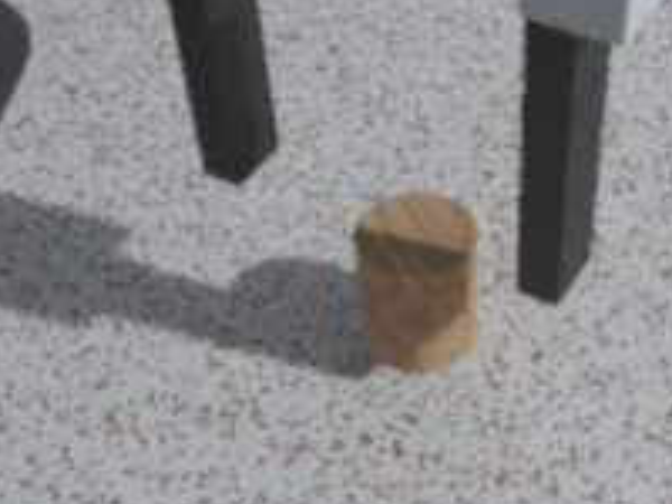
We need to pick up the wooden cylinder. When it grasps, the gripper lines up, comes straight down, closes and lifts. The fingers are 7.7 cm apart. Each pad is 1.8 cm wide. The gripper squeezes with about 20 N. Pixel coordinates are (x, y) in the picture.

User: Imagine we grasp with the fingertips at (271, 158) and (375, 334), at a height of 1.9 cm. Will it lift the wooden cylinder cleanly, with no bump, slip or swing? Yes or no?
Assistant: No
